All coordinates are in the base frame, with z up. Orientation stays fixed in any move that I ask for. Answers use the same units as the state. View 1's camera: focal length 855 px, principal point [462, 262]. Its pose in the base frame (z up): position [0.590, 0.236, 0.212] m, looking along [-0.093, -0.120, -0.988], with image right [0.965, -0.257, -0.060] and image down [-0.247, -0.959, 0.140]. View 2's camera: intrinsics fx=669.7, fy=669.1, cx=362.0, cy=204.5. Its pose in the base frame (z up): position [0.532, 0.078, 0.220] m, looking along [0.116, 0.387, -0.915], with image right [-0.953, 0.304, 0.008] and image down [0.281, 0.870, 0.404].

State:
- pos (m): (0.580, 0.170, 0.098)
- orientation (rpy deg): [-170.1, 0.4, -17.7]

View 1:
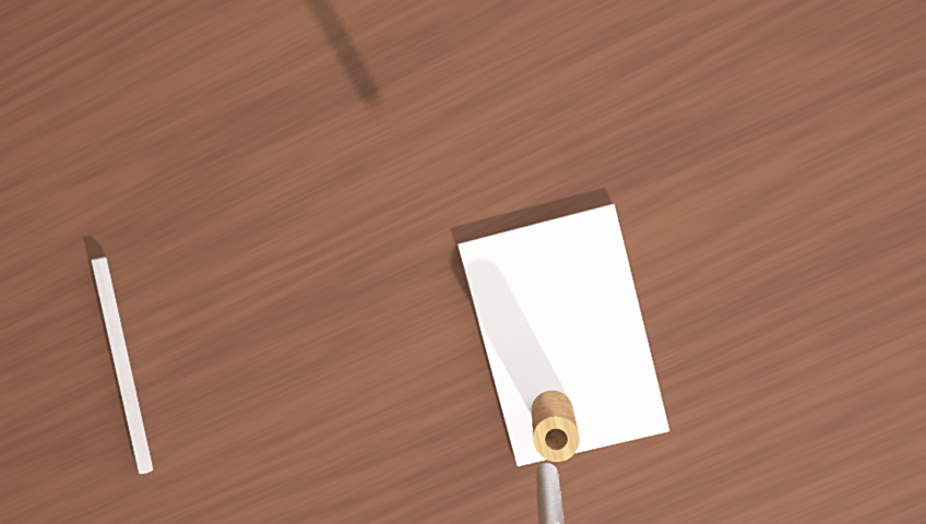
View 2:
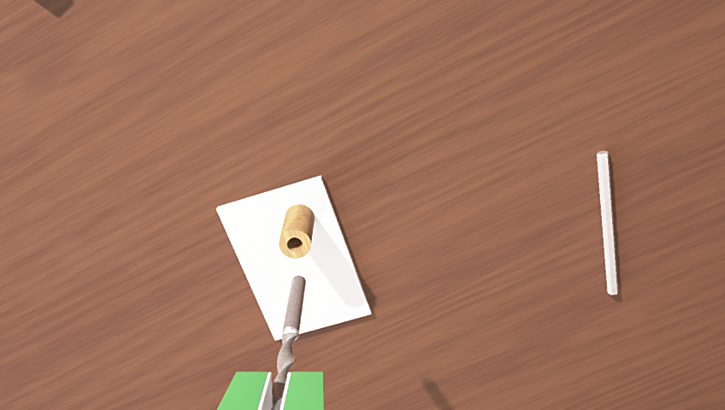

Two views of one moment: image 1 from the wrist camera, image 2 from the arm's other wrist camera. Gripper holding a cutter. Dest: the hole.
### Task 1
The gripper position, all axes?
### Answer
(0.580, 0.170, 0.098)

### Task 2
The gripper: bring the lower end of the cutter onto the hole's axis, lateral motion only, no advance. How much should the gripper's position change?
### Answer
(0.003, -0.002, 0.000)
